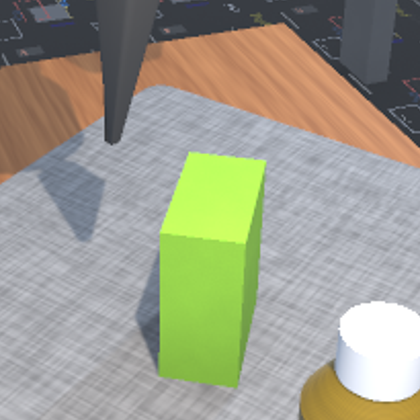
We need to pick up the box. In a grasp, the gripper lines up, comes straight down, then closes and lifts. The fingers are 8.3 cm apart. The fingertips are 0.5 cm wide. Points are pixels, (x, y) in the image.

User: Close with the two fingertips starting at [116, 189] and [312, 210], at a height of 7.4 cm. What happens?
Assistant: It's held firmly, and lifts cleanly.
